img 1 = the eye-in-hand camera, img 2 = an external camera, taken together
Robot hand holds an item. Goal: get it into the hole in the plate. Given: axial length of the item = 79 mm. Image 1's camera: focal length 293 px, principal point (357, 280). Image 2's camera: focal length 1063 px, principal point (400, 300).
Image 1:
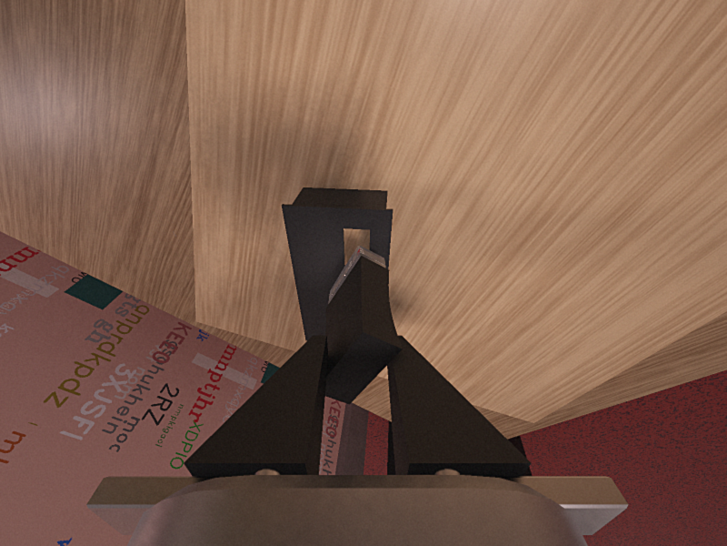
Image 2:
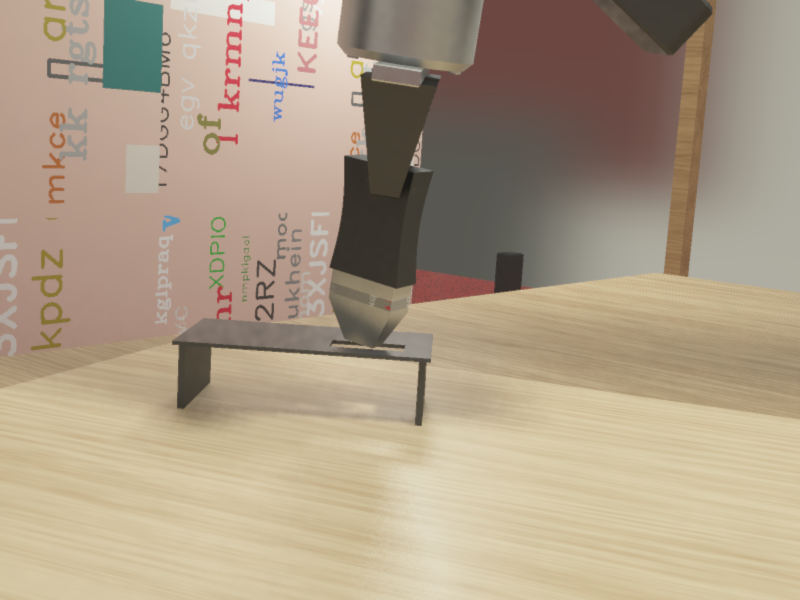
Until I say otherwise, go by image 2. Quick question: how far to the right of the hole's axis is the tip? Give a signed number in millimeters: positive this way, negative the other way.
-2.3
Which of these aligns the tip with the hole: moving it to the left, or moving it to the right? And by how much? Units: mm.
right, 2.3 mm
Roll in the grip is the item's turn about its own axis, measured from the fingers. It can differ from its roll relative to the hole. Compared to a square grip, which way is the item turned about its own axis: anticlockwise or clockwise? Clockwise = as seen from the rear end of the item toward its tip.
clockwise
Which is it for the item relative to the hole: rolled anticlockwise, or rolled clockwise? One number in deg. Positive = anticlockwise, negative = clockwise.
-30
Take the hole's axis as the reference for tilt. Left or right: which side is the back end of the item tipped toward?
Right
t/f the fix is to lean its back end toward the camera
false
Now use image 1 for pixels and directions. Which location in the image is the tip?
(356, 259)
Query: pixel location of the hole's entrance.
(356, 254)
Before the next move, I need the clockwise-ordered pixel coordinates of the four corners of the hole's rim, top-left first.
(343, 228), (369, 229), (368, 277), (345, 275)
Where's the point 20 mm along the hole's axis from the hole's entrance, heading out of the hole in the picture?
(352, 276)
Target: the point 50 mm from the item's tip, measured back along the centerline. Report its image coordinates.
(355, 317)
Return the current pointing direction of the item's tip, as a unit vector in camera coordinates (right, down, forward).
[0.00, -0.56, 0.83]
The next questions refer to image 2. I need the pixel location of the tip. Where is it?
(362, 342)
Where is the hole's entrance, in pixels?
(367, 345)
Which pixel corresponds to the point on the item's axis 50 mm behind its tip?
(378, 230)
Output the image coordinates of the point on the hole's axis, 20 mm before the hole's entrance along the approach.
(370, 300)
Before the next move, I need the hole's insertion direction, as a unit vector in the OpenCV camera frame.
[-0.06, 0.99, 0.15]
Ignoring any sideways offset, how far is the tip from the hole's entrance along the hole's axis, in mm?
1.3 mm
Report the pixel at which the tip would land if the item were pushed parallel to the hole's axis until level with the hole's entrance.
(362, 345)
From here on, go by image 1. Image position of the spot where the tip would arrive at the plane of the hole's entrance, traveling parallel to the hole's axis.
(356, 257)
